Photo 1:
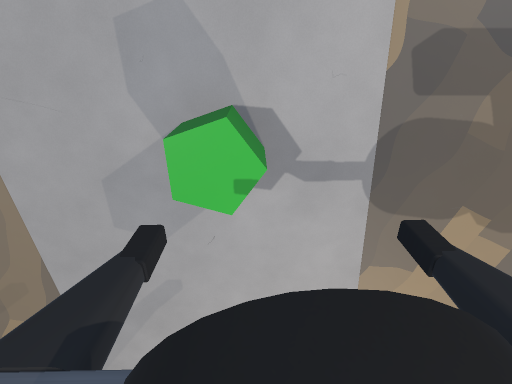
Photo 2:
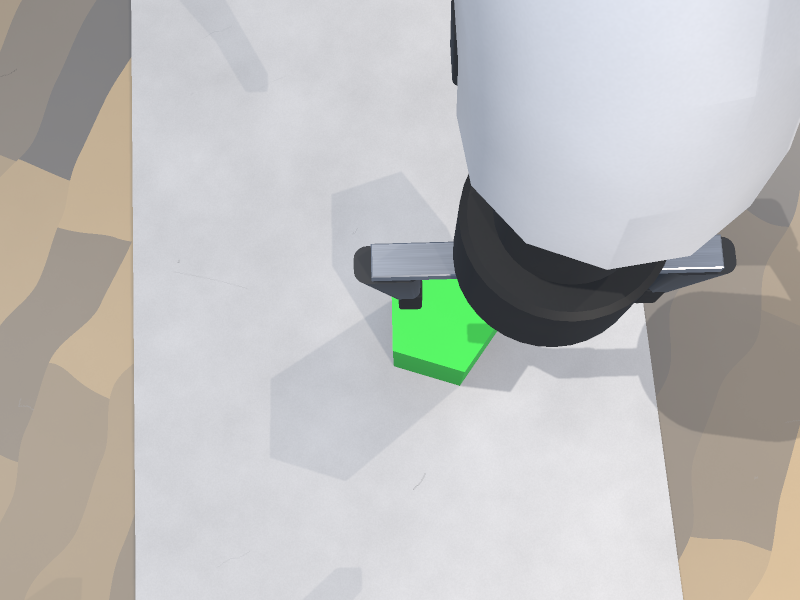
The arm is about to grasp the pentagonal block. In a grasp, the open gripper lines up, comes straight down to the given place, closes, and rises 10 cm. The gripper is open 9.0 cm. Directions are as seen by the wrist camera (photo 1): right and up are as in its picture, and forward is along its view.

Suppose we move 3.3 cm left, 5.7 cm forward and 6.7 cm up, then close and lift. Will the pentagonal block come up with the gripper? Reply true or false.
false

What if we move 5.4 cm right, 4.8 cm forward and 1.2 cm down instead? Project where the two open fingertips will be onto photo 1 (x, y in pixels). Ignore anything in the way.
(290, 242) and (449, 239)

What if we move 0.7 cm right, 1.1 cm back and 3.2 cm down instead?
(175, 331) and (435, 326)

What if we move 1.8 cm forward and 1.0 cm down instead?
(179, 250) and (377, 246)

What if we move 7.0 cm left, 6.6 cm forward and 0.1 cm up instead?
(89, 215) and (232, 213)
